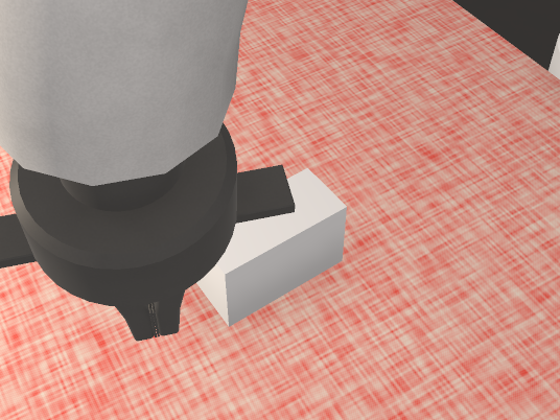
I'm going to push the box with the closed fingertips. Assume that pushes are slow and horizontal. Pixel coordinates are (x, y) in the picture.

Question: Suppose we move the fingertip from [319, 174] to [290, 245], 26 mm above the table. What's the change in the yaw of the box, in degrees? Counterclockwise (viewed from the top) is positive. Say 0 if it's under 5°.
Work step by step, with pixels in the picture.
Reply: In the picture, it goes mostly down.
The center of mass is at [269, 245].
The push's line passes right of the center of mass.
Pushing down, right of the center of mass, turns it clockwise.
Answer: -39
